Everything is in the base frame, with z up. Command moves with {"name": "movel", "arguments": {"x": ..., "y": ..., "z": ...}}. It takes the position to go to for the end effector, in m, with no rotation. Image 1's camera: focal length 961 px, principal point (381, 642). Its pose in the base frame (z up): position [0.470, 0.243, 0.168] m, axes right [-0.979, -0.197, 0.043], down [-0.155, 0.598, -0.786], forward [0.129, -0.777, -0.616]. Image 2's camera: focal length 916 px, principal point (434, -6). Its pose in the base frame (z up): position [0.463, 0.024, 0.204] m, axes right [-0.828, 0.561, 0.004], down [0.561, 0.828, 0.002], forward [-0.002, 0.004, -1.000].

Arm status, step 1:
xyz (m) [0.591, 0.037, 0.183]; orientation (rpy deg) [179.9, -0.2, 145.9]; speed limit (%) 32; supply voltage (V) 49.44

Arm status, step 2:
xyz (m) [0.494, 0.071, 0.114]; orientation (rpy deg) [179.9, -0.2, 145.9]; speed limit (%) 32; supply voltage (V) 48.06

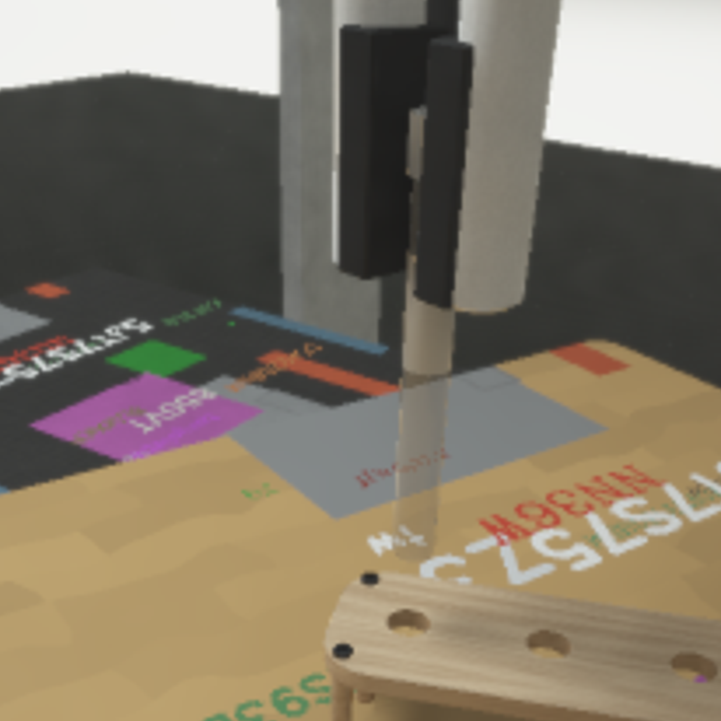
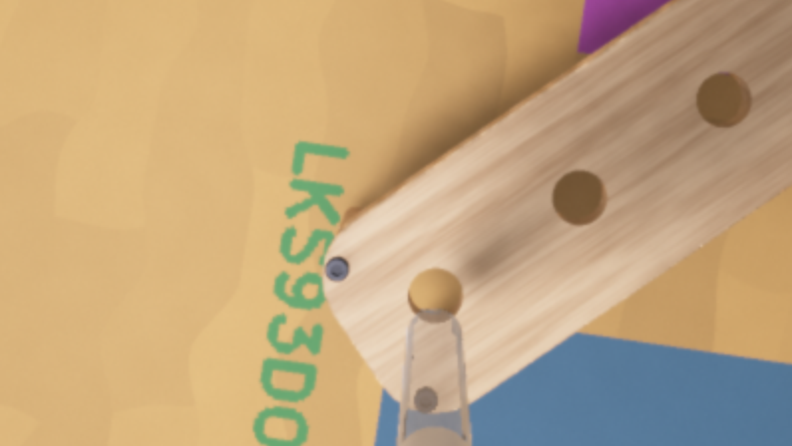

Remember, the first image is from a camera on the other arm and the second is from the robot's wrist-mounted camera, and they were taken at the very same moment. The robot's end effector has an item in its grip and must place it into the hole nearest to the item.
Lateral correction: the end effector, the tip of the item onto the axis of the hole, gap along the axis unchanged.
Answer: {"name": "movel", "arguments": {"x": 0.494, "y": 0.071, "z": 0.114}}
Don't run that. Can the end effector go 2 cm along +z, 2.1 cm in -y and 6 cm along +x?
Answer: {"name": "movel", "arguments": {"x": 0.554, "y": 0.050, "z": 0.134}}
